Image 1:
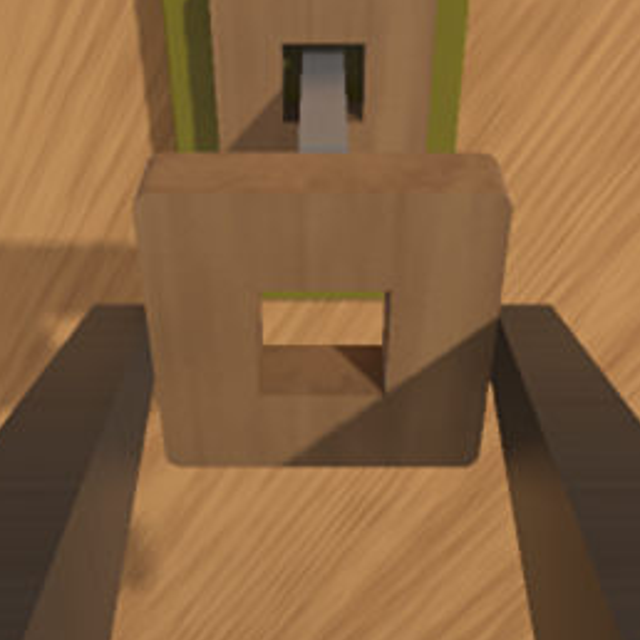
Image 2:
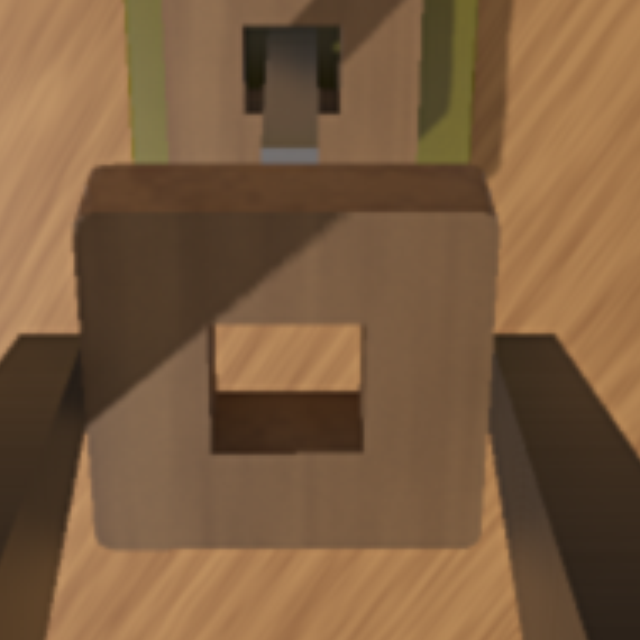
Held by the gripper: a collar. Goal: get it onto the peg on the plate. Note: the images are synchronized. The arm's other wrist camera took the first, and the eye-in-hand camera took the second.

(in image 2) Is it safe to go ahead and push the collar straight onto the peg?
Yes. It's lined up and straight, so guide it straight on.
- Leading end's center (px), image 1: (322, 296)
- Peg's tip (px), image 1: (323, 169)
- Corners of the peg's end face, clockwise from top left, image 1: (298, 147), (348, 147), (347, 190), (299, 190)
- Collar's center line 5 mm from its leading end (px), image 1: (322, 322)
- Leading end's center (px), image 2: (287, 330)
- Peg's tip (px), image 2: (290, 174)
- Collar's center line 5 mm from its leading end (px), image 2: (287, 362)
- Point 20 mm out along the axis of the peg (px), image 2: (288, 265)
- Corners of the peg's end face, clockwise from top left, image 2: (260, 148), (319, 148), (318, 200), (261, 200)
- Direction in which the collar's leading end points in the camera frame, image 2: [0.00, -0.35, 0.94]
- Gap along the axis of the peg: 3.16 cm
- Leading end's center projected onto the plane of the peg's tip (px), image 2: (290, 174)
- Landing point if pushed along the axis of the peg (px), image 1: (322, 169)
